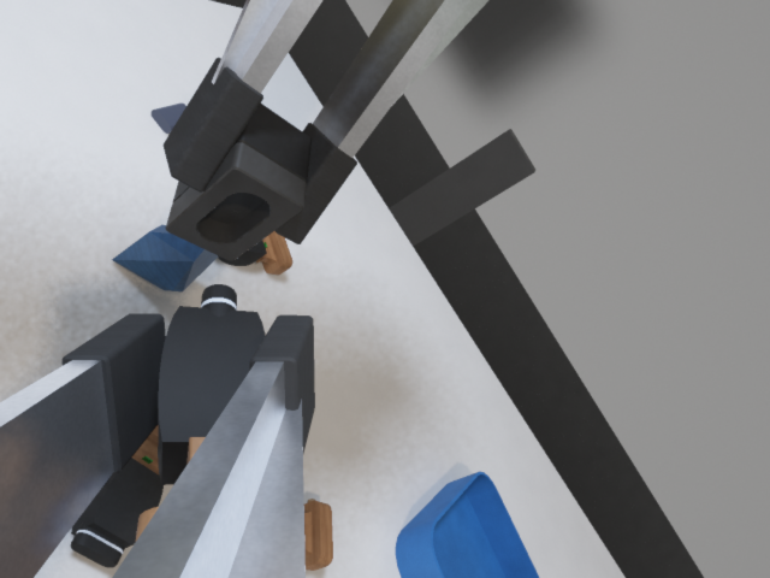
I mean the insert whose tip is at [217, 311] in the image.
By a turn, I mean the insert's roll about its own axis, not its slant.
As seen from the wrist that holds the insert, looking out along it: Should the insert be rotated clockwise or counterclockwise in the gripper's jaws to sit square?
counterclockwise
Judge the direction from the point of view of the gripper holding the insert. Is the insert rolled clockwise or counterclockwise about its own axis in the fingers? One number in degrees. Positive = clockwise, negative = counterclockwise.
+16
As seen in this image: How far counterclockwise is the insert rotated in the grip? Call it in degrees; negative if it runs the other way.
-16
